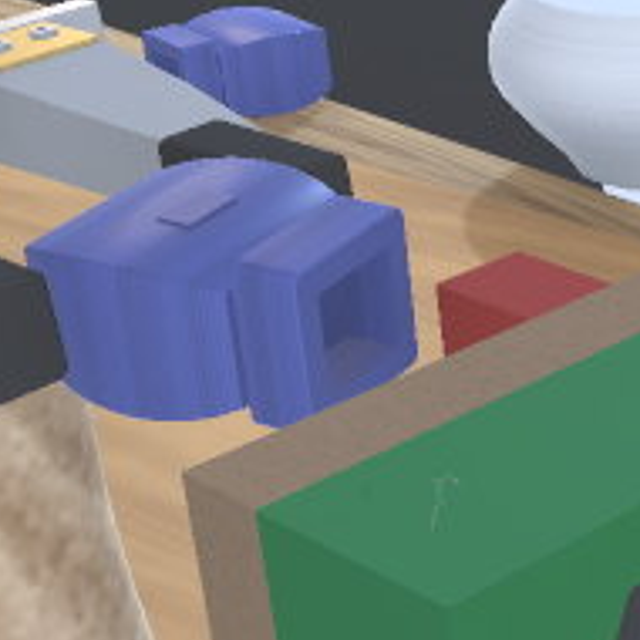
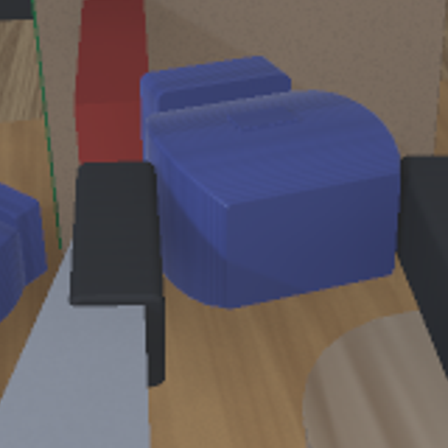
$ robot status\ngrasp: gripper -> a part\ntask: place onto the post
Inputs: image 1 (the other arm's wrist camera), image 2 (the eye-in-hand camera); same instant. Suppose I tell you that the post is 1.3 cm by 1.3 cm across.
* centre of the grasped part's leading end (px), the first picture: (360,322)
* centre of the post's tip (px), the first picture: (482,315)
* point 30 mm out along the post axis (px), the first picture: (333,258)
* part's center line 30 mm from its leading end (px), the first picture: (155,274)
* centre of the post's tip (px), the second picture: (114,136)
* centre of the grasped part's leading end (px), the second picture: (204,124)
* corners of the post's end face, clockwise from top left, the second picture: (73,104), (150,100), (154,166), (80,170)
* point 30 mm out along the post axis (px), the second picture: (114,240)
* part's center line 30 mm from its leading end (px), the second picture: (286,212)
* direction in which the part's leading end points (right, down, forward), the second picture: [-0.26, -0.34, 0.90]
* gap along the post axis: 4.0 mm
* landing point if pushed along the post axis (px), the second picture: (202,113)
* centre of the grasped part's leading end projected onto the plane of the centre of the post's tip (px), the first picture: (380,330)
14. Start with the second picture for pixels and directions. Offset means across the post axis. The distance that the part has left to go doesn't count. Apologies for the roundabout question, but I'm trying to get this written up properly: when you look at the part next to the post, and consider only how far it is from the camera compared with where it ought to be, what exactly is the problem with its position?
It's too close to the camera
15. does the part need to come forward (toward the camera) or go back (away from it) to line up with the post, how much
back, 3.2 mm
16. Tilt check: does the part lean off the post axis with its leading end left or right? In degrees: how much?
left, 17 degrees
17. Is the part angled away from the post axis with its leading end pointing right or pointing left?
left
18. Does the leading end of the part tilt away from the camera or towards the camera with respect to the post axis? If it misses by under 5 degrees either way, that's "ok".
ok
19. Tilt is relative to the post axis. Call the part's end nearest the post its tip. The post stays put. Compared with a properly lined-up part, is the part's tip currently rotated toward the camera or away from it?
The tip is rotated 3° away from the camera.
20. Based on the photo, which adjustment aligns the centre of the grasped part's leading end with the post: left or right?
left
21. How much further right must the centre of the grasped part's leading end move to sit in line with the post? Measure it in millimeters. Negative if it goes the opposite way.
-15.2
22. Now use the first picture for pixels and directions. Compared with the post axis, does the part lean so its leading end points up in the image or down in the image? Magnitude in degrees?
up, 8 degrees
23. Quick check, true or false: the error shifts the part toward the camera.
True
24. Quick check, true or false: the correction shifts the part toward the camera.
False
